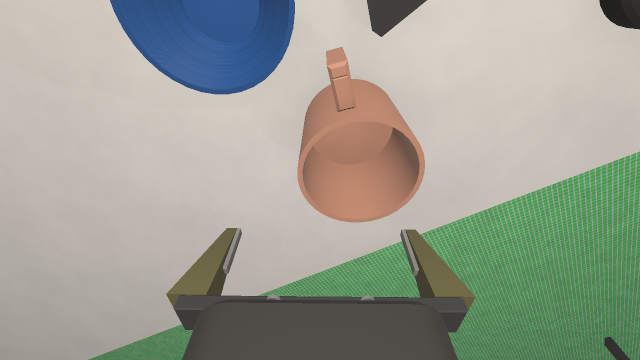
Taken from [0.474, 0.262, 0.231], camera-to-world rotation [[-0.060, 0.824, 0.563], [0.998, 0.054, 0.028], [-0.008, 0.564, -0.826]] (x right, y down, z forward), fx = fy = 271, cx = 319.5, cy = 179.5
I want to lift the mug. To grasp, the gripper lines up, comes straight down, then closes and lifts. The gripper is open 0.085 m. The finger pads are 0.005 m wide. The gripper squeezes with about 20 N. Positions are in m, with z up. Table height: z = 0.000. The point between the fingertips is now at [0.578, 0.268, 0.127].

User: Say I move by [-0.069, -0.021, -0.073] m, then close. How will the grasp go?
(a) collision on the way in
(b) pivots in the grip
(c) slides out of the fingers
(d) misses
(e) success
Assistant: c

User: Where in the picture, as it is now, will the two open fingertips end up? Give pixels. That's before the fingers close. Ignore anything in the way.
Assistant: [225, 62] and [364, 63]

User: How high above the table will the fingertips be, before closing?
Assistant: 0.054 m
